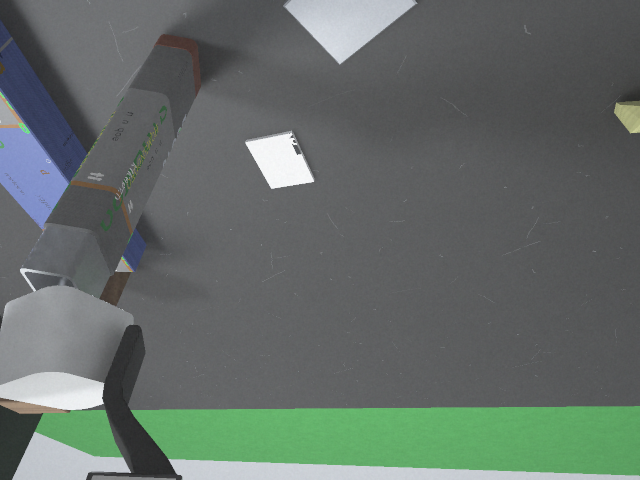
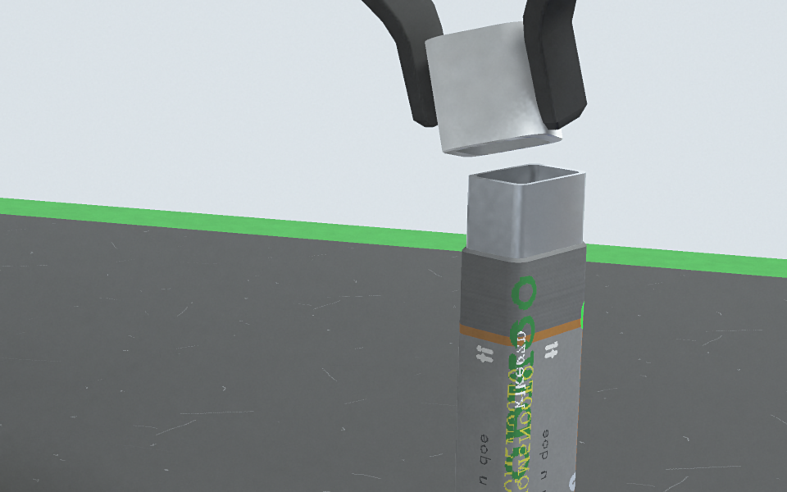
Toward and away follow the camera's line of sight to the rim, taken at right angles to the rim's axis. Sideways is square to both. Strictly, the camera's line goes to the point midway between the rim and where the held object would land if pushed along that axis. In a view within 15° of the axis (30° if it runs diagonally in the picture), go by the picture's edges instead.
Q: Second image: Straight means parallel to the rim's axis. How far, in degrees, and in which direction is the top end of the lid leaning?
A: 11° to the left
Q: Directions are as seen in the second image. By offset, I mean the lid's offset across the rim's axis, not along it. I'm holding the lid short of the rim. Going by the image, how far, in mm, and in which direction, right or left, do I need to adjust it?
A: 5 mm, right
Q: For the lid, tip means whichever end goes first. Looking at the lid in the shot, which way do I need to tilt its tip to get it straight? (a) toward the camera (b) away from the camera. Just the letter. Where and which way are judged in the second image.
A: b
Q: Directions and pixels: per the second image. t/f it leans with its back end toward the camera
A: false
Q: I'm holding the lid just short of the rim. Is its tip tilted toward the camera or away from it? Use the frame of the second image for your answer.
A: Toward the camera.
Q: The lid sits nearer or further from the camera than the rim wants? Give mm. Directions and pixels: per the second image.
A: Further, 4 mm.
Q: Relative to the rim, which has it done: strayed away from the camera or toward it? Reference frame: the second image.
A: away
